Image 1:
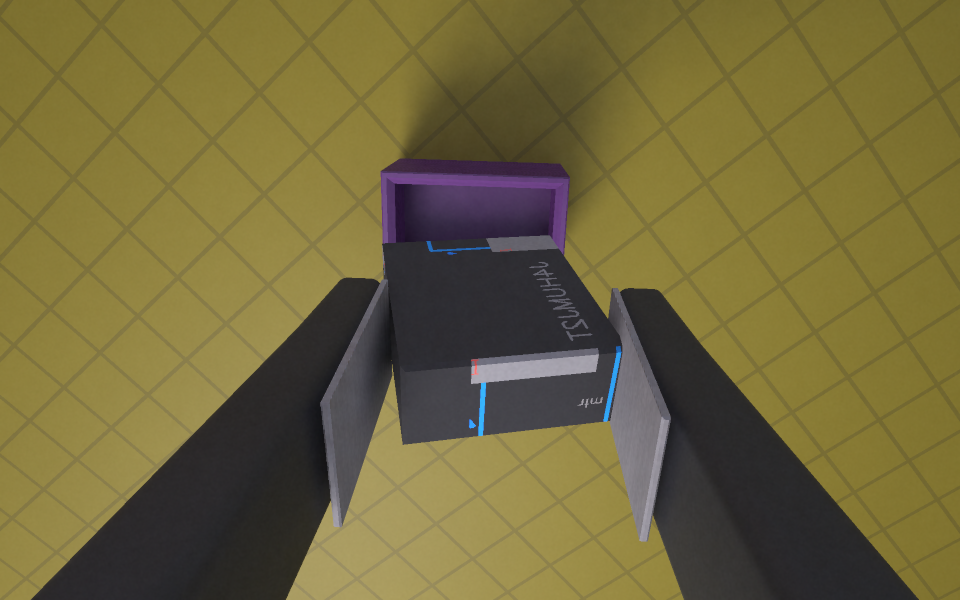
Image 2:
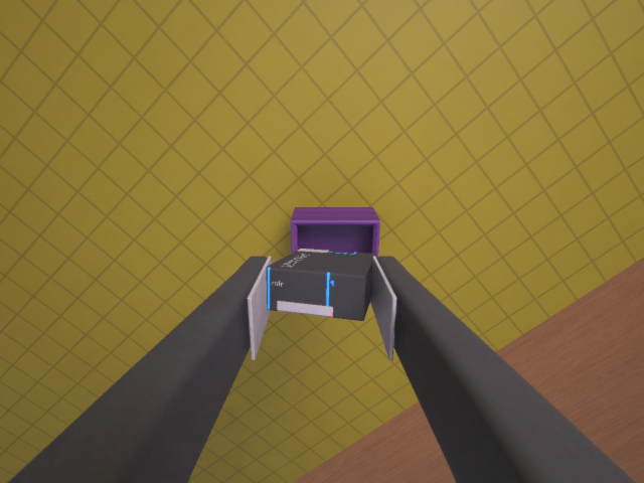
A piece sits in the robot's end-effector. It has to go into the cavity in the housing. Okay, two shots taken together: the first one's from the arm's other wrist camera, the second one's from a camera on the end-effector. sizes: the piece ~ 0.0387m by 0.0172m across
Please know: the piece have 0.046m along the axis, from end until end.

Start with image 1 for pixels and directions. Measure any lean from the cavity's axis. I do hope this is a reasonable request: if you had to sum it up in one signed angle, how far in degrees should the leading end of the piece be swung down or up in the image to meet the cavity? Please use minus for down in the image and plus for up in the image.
-12°
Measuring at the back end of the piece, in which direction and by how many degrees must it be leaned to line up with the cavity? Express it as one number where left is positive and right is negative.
+14°
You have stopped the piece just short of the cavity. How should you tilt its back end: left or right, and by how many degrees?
Left, 14°
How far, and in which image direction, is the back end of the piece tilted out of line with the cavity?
14° to the right
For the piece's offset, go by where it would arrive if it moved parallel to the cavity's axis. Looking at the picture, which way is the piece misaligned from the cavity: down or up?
Down
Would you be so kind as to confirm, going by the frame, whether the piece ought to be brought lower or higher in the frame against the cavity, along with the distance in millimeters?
Higher, 2 mm
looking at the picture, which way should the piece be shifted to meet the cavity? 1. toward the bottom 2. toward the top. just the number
2
